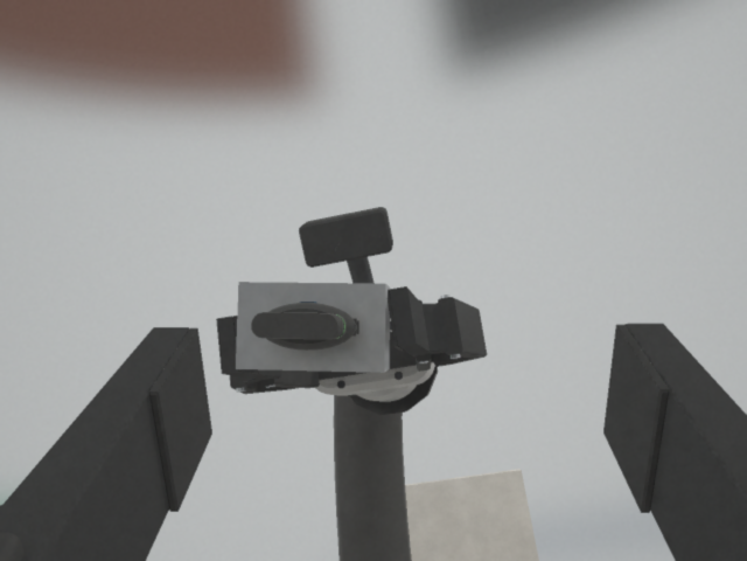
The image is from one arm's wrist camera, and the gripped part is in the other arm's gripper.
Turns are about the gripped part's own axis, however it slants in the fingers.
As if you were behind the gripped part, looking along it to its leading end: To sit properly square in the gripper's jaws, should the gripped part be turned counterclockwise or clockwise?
Clockwise
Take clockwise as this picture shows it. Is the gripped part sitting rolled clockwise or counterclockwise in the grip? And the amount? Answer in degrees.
Clockwise, 10°
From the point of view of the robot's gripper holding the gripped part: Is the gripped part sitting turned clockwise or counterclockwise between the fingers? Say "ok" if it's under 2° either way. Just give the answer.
Counterclockwise
